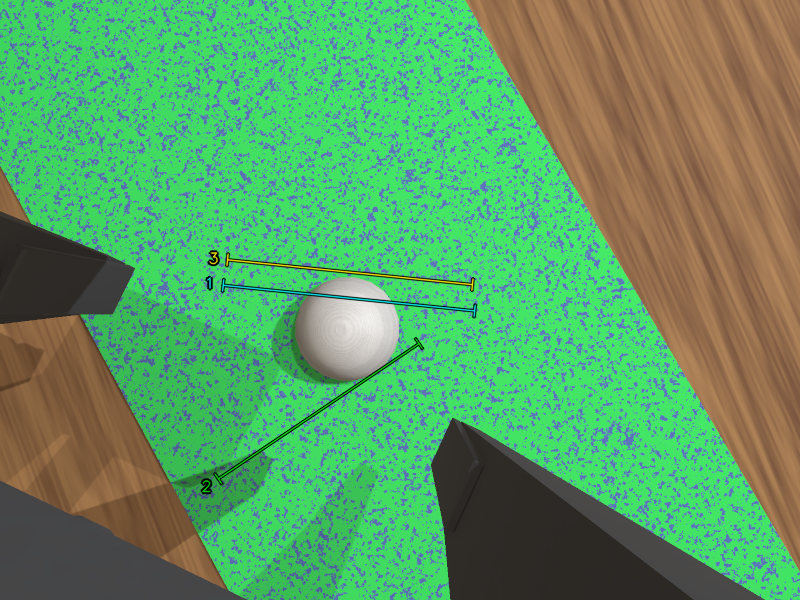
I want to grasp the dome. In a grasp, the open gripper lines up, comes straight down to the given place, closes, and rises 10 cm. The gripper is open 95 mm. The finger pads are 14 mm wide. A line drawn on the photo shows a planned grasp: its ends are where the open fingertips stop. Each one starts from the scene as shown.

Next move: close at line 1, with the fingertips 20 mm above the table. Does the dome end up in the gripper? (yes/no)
no

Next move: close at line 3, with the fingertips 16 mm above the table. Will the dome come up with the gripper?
No
